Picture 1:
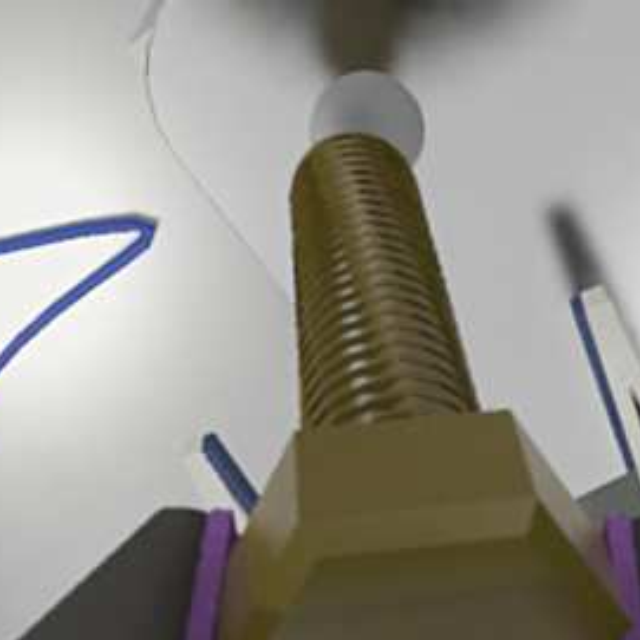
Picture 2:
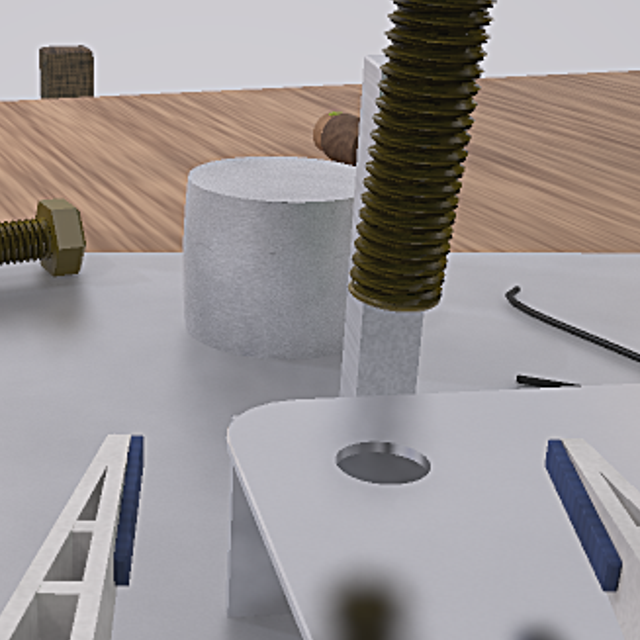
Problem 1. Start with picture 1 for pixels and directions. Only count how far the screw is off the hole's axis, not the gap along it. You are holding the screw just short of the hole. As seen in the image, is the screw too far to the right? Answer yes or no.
No

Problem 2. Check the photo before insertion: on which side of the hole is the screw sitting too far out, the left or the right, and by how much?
The left, 2 mm

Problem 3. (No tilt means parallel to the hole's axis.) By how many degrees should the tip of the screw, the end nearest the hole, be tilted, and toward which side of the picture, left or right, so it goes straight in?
4.4° to the right

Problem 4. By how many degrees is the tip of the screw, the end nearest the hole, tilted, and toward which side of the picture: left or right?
4.4° to the left

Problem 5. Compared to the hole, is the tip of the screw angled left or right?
Left.

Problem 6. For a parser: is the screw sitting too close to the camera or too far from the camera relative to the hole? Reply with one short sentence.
It is too close to the camera.

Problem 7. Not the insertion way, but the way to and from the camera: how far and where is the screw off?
3 mm too close to the camera

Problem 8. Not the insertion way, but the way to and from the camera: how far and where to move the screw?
3 mm farther from the camera
